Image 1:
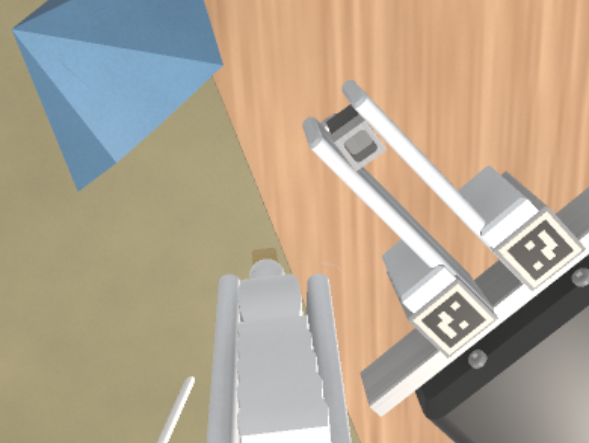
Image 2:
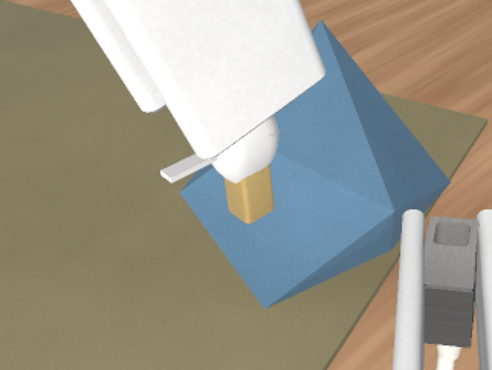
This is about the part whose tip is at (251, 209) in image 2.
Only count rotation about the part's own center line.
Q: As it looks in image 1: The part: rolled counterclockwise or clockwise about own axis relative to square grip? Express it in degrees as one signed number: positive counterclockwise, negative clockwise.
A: +6
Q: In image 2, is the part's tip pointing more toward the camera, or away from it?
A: away
